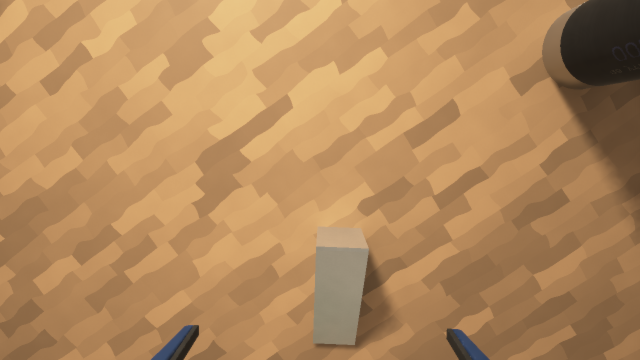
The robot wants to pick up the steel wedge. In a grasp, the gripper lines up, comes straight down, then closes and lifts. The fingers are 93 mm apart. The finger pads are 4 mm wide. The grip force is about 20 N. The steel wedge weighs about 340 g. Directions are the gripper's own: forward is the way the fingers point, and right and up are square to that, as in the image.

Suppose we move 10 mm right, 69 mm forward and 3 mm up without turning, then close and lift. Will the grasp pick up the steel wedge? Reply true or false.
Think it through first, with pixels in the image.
Open fingertips: [260, 255] and [420, 257]
Their height above the table: 18 mm
Way in: clear.
The fingers overlap it by 16 mm from their tips.
Width at the pads: 27 mm
Once gripped, the pads press on it head-on.
Weight: about 340 g
Center of mass: [337, 278], 15 mm horizontally from the middle of where it's gripped
The pads can hold that.
Answer: true

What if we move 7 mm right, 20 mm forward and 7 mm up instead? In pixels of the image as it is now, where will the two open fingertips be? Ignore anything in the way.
[232, 286] and [446, 289]

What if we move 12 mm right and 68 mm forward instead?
[263, 260] and [423, 262]

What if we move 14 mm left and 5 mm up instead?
[162, 317] and [409, 321]

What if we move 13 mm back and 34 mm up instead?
[180, 256] and [466, 260]

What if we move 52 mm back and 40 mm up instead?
[94, 300] and [554, 306]

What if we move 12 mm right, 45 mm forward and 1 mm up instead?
[254, 276] and [436, 278]

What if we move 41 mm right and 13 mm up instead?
[308, 298] and [560, 302]

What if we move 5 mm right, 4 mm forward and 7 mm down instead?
[217, 340] and [455, 344]
